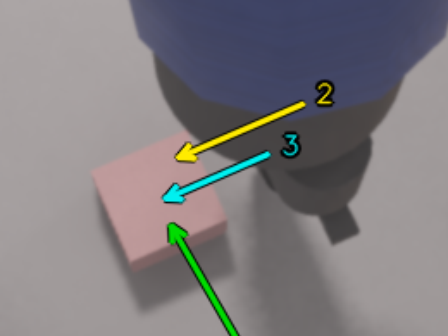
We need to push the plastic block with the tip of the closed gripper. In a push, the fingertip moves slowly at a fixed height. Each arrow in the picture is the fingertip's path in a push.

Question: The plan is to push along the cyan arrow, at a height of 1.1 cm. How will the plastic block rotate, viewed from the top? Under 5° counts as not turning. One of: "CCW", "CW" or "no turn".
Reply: no turn

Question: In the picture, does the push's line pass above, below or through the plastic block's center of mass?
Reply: Through it

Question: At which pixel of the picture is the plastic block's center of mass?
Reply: [159, 201]

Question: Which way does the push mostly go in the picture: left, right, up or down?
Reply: left
